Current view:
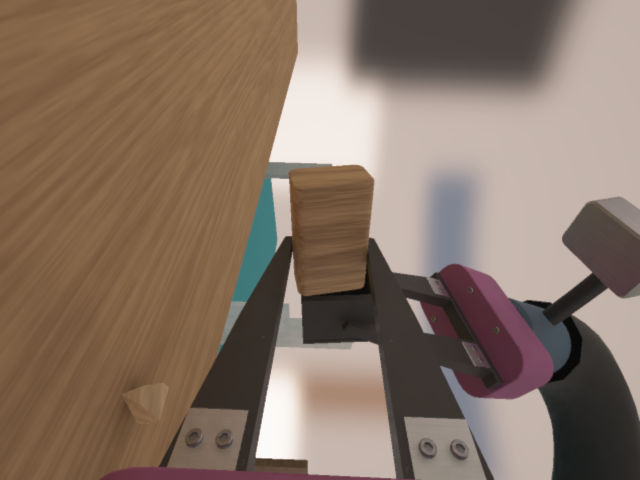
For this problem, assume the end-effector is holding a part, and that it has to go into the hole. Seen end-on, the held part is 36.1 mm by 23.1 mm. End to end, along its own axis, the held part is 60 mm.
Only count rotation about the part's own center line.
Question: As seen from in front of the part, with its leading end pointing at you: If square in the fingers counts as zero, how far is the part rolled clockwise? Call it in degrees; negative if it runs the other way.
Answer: 14
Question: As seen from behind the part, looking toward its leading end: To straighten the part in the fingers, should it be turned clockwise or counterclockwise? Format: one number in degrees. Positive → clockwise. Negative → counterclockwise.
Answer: 14
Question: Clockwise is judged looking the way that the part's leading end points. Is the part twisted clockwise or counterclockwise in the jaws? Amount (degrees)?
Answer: counterclockwise, 14°
